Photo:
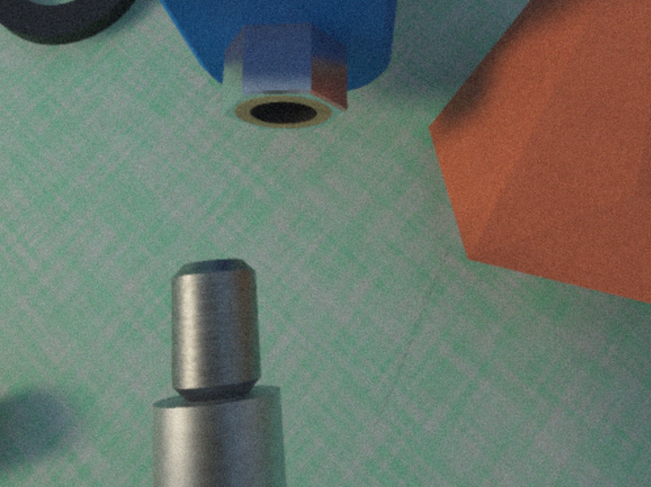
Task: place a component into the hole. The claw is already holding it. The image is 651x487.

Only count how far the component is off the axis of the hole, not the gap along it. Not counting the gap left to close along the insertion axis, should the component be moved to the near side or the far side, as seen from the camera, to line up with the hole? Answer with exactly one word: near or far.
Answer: far
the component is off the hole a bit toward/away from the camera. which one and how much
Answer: toward, 10.8 mm
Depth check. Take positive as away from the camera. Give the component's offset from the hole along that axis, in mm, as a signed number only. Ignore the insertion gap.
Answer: -10.8
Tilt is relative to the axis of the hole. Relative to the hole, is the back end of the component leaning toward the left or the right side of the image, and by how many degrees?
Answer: Toward the right side, 5.7 degrees
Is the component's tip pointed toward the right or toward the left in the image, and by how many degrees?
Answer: Toward the left, 5.7°
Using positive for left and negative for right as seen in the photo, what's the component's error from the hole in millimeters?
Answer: +8.3 mm
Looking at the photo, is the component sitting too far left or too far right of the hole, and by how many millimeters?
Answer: Too far left, 8.3 mm
